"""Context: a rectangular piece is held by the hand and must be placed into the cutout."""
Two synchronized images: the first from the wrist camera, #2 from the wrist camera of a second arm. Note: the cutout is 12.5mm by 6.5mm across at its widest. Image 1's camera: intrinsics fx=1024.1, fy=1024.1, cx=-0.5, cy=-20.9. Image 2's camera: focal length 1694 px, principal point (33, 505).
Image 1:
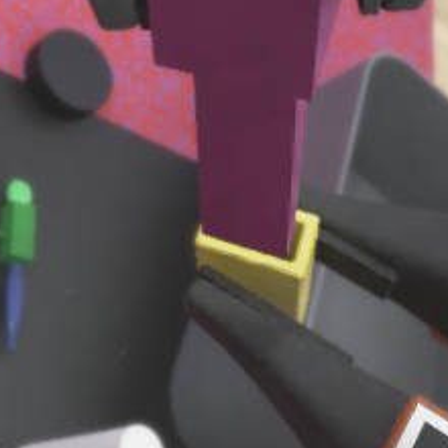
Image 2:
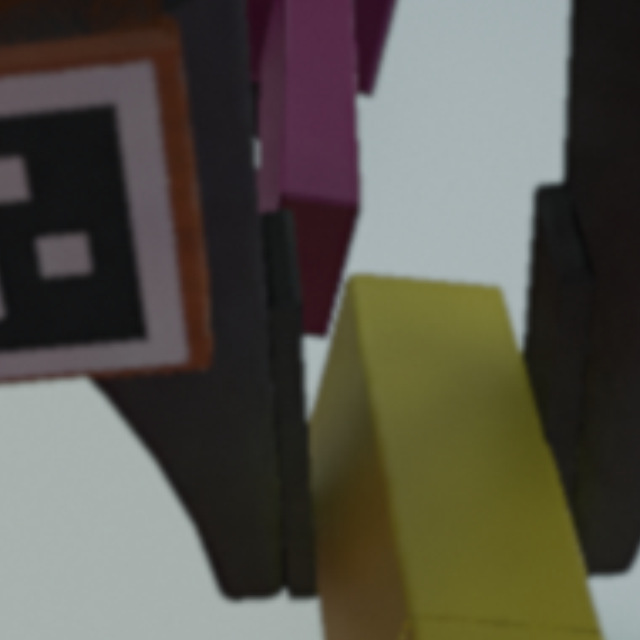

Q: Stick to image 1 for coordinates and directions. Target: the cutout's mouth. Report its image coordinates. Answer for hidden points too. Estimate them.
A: (256, 229)
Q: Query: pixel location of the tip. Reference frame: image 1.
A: (248, 230)
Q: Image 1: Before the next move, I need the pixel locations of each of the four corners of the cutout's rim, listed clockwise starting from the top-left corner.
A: (222, 198), (304, 222), (293, 262), (209, 236)
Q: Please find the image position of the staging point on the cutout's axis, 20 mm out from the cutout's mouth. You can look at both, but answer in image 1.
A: (258, 167)
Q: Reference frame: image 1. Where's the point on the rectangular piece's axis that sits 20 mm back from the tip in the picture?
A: (249, 149)
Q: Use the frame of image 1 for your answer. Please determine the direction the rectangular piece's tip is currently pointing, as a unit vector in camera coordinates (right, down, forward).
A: [0.17, 0.67, 0.72]
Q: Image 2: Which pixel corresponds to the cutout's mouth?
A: (396, 375)
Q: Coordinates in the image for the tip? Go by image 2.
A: (305, 270)
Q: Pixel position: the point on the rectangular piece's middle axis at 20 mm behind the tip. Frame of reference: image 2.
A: (305, 133)
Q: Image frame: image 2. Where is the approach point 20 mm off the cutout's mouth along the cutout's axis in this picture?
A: (363, 209)
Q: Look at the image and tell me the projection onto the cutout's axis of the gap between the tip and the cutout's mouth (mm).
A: 11.1
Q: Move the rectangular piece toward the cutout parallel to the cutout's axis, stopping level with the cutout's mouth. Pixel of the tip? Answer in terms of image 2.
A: (319, 366)
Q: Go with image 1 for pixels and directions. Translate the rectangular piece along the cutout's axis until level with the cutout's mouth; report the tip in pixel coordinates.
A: (248, 261)
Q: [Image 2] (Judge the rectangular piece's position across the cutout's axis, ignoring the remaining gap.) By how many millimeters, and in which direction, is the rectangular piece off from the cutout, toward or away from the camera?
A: 1.9 mm toward the camera
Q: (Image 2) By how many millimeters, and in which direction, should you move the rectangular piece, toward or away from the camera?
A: 1.9 mm away from the camera
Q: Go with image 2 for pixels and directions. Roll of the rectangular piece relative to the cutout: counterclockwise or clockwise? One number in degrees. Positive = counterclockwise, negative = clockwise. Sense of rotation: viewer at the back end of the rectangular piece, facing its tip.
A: 1
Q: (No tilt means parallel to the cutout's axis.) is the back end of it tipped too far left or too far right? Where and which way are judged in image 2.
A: right
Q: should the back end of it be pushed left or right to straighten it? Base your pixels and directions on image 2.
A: left
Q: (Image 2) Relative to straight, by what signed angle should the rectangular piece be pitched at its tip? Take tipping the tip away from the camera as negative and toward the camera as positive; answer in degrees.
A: -3°
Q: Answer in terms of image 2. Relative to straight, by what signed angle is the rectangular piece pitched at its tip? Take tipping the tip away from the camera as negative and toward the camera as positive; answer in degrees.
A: +3°
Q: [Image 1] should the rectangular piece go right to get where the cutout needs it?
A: yes
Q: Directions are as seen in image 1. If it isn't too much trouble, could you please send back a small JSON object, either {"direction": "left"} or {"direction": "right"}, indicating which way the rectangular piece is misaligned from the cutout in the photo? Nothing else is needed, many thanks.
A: {"direction": "left"}
